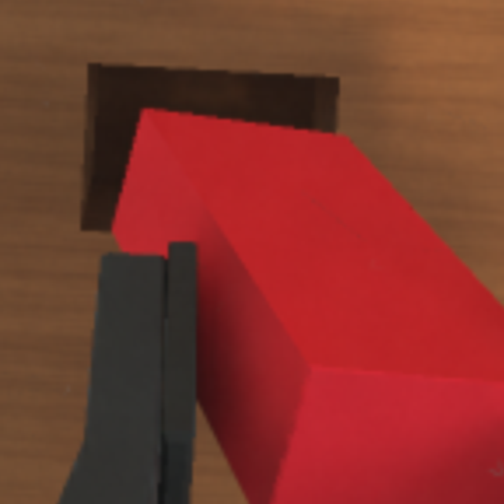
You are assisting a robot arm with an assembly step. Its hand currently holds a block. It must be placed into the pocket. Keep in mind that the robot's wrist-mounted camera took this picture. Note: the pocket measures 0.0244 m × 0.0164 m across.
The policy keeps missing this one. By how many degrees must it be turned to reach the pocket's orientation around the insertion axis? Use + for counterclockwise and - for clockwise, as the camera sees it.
10°
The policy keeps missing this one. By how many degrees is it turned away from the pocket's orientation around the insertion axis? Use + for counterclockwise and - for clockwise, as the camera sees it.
-10°
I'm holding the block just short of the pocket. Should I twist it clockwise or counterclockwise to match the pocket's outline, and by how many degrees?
Counterclockwise, 10 degrees.
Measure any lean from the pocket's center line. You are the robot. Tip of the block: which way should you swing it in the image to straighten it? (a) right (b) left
a
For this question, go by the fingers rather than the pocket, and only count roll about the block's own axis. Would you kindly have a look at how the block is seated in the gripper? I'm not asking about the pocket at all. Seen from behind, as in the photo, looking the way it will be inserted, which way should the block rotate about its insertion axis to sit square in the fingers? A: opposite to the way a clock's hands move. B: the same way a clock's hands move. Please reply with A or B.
A
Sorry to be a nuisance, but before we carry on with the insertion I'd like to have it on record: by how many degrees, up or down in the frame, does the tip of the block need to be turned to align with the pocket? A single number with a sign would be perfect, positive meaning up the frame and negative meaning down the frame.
-12°
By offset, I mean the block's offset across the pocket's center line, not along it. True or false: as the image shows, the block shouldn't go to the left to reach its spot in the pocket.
False
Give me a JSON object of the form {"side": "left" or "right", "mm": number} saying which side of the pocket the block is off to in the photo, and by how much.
{"side": "right", "mm": 1.6}
